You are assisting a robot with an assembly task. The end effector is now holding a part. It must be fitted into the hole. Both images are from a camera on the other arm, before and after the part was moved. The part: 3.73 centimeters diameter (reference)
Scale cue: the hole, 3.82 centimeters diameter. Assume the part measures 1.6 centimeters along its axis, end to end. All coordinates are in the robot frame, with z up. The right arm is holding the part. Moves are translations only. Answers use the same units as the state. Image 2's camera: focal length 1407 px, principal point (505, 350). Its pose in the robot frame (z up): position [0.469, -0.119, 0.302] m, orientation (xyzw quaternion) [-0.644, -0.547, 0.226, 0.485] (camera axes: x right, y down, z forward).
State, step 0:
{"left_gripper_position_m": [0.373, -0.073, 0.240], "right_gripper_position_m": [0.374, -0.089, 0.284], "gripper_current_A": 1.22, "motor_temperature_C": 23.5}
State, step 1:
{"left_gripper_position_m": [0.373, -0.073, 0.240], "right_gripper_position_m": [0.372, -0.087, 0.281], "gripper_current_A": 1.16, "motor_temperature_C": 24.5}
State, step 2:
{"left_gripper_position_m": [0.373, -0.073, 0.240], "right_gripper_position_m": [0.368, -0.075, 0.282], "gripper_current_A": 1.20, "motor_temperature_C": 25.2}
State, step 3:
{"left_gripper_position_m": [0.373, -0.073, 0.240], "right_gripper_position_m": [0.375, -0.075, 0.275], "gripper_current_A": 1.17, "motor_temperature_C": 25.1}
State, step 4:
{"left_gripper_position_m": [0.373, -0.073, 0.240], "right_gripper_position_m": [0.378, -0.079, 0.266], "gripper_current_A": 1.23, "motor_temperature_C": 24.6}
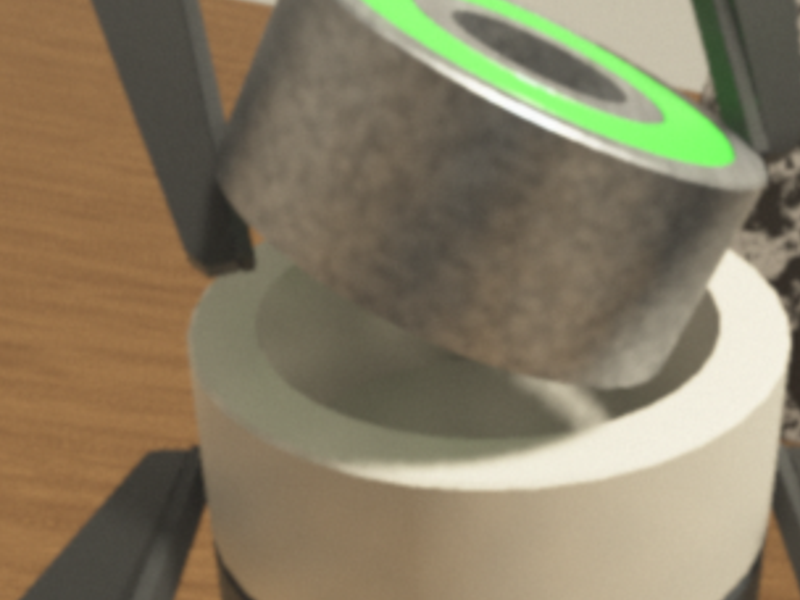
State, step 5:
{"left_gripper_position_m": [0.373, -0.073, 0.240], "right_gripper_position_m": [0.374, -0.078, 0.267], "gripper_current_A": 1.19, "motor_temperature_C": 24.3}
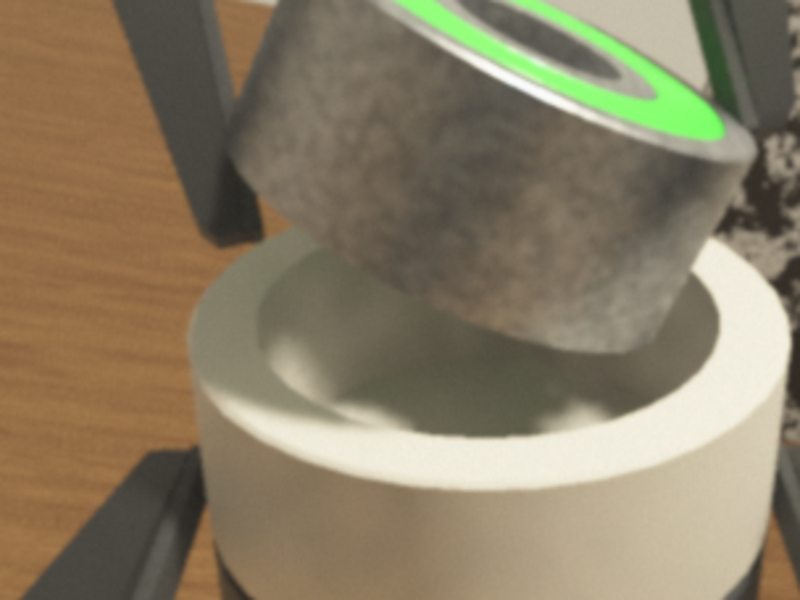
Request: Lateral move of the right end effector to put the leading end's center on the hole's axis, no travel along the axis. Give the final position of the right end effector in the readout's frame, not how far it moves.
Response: [0.374, -0.075, 0.268]
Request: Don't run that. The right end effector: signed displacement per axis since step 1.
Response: [0.002, 0.009, -0.014]
